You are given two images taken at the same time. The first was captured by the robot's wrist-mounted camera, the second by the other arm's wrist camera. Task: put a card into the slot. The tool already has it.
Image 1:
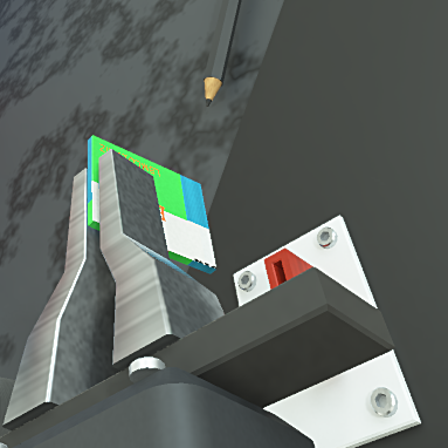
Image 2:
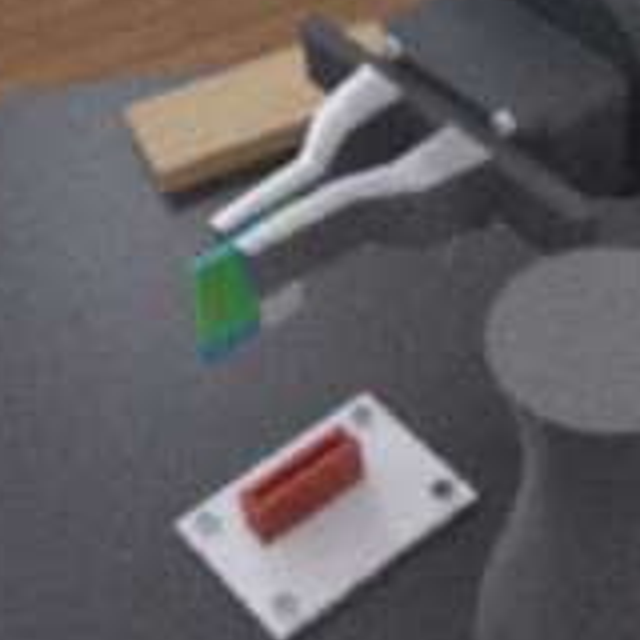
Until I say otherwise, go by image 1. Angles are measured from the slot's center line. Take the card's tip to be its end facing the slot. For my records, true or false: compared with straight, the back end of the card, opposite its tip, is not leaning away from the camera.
False

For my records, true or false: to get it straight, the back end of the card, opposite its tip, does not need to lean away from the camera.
True

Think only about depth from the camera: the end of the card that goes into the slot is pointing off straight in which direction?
Toward the camera

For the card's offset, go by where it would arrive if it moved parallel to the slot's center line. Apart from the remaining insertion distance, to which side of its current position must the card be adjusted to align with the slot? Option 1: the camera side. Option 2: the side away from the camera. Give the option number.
2

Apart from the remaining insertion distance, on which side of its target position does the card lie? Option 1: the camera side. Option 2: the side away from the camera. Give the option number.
1

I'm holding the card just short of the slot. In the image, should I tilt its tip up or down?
Down

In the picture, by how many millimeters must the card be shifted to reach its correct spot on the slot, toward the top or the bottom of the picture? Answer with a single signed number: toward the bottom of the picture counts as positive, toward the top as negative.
+5.0 mm

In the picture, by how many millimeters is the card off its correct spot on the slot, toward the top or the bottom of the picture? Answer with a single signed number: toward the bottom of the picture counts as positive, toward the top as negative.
-5.0 mm
